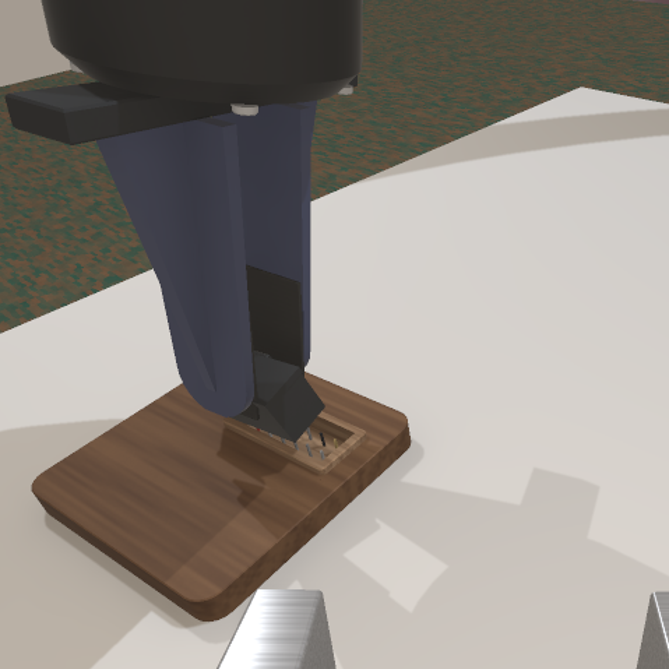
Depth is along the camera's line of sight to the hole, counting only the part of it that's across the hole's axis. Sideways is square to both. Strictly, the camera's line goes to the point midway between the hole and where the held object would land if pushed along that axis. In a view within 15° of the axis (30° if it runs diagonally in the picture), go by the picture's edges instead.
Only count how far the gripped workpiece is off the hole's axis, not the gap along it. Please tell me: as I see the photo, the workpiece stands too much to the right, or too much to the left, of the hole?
Too much to the left

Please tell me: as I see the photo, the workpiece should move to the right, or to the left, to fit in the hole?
To the right

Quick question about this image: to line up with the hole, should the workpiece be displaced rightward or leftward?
It should be displaced rightward.

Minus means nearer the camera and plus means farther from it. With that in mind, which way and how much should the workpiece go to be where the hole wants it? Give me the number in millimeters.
-2.3 mm

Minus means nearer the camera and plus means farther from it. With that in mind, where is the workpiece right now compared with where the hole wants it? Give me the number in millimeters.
+2.3 mm

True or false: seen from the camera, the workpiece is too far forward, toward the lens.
False

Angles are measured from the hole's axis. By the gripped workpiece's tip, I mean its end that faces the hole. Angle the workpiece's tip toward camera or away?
toward

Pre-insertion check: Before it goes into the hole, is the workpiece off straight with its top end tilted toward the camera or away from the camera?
Its top end is tilted 2° toward the camera.

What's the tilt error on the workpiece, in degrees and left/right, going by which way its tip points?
17° right

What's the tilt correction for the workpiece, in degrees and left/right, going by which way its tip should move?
17° left

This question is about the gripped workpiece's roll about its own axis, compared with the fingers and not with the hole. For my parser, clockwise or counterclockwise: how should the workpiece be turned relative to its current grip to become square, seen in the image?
counterclockwise

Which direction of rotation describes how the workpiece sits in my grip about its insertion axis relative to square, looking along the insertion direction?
Clockwise
